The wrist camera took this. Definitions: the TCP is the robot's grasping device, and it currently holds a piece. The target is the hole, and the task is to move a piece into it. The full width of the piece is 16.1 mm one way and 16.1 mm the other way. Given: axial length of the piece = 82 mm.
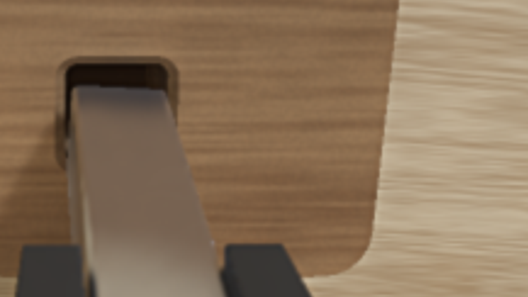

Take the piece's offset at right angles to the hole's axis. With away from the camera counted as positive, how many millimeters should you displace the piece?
-2 mm
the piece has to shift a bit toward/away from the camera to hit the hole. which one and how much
toward, 2 mm
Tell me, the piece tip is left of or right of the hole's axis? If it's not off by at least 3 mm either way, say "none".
none
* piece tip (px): (116, 133)
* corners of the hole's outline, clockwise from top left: (64, 66), (170, 65), (165, 164), (64, 165)
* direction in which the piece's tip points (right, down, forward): [0.00, -0.40, 0.91]
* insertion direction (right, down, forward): [0.00, -0.40, 0.91]
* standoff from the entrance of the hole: 2 mm
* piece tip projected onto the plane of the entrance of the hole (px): (115, 128)
